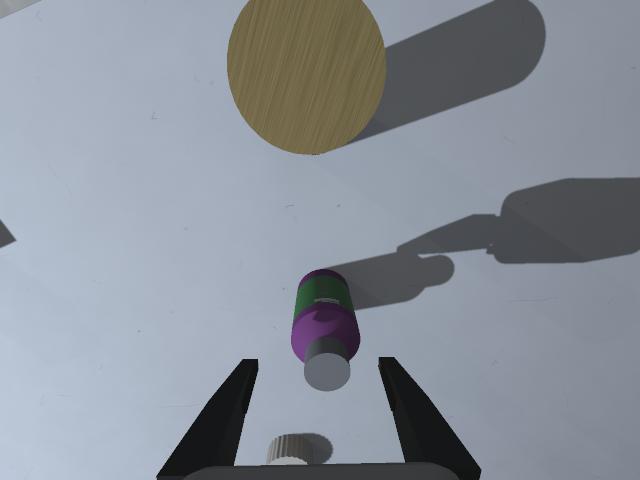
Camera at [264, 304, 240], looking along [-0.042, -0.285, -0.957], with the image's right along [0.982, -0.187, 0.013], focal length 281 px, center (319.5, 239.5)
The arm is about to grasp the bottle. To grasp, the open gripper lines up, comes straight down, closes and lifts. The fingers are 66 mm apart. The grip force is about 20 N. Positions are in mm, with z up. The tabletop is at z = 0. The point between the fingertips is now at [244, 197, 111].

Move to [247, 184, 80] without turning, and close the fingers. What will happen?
It's held firmly, and lifts cleanly.
